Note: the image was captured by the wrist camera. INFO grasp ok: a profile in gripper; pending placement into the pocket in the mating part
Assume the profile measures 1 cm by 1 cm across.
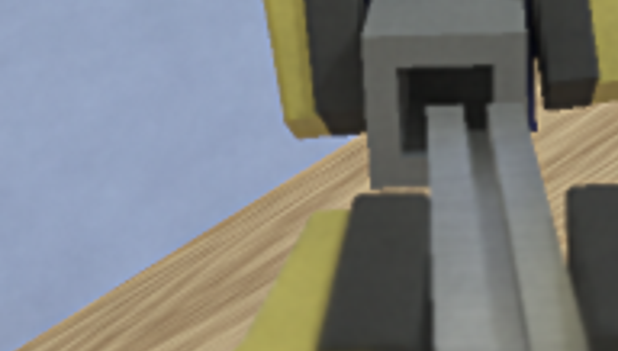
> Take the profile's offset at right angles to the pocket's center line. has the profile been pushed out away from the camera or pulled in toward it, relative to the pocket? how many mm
pushed out away from the camera, 1.1 mm
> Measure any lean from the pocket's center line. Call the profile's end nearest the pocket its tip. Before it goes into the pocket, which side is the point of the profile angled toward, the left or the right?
It's angled toward the left.
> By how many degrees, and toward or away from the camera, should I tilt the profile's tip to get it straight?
4 degrees, toward the camera.
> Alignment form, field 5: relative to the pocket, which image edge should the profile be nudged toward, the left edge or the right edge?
Left edge
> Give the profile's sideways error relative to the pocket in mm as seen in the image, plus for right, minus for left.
+3.4 mm
